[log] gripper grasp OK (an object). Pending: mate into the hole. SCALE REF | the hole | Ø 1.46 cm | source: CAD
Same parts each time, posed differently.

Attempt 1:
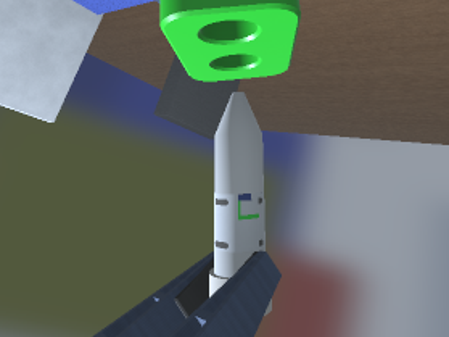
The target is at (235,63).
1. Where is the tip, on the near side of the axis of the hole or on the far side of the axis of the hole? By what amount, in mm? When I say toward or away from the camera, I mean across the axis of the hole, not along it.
0.2 mm to the near side
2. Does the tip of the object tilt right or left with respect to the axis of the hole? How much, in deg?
4 degrees right
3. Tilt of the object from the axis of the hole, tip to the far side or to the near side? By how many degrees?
5 degrees to the near side
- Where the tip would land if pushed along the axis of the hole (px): (235,62)

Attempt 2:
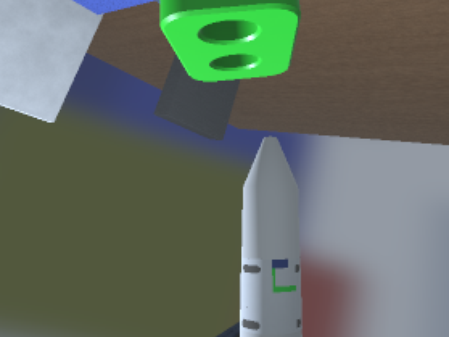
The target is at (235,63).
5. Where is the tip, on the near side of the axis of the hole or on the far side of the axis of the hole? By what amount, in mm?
10.2 mm to the near side
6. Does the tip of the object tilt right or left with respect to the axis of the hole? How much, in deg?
6 degrees right
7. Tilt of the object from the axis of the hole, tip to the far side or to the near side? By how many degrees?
3 degrees to the far side
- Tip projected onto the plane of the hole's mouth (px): (261,49)

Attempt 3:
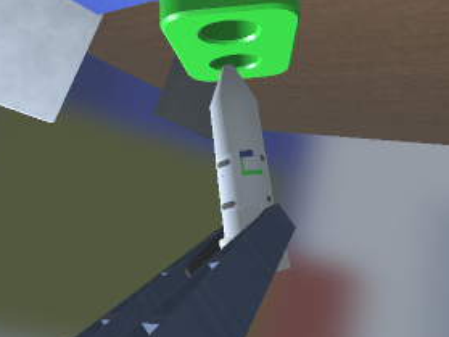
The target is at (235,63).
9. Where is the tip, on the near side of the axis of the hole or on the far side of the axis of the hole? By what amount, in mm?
1.8 mm to the far side
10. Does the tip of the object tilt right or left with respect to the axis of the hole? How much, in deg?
3 degrees left
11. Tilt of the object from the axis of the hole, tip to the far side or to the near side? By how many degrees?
7 degrees to the far side
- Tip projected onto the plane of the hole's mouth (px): (228,65)

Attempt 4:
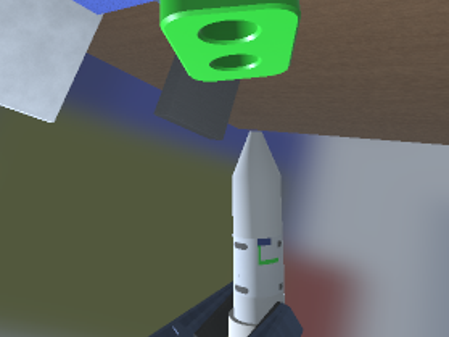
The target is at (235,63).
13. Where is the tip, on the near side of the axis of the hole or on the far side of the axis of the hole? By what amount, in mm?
2.7 mm to the far side
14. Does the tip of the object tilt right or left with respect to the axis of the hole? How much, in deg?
4 degrees right
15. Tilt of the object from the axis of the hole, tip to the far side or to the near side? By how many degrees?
7 degrees to the near side
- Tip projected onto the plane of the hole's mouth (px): (249,64)

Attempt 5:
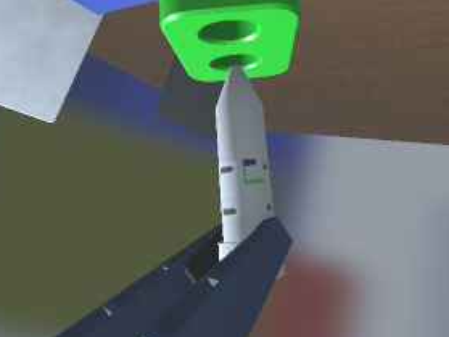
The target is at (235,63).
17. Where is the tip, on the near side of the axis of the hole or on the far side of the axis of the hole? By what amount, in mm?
0.0 mm
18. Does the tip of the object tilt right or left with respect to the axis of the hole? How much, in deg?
0 degrees
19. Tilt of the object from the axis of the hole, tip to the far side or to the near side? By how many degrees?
0 degrees
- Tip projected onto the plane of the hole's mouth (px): (235,63)

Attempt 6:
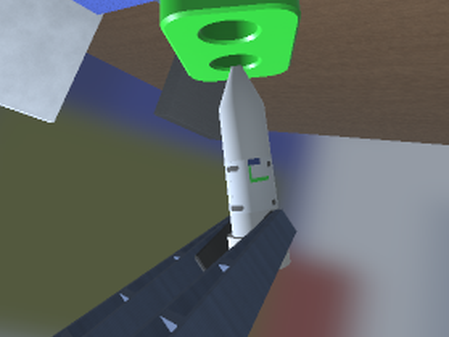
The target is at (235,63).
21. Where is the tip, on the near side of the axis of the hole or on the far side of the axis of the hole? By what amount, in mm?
2.9 mm to the far side
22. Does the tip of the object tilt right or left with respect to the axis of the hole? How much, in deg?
2 degrees left
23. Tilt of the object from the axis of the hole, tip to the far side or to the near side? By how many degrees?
6 degrees to the near side
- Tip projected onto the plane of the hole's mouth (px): (236,65)

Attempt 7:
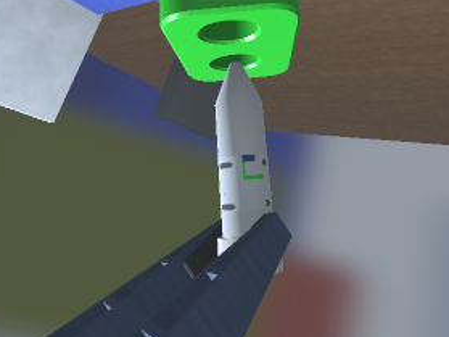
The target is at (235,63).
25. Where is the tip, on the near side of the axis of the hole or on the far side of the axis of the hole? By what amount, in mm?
0.1 mm to the near side
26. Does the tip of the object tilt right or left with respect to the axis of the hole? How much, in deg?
0 degrees
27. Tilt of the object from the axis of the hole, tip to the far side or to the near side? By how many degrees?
0 degrees
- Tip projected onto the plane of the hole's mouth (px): (235,63)

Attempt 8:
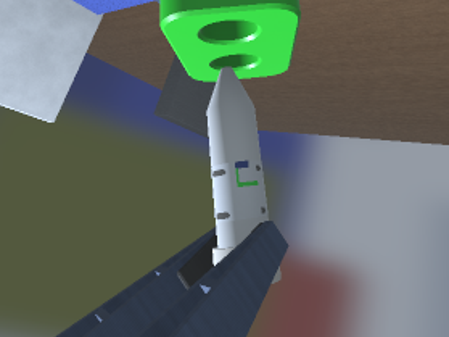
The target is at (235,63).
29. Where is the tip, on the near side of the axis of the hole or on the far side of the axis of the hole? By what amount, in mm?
1.4 mm to the near side
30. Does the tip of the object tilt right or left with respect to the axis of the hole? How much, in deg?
2 degrees left
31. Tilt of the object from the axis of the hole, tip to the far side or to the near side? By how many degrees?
1 degree to the far side
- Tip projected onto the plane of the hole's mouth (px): (226,62)
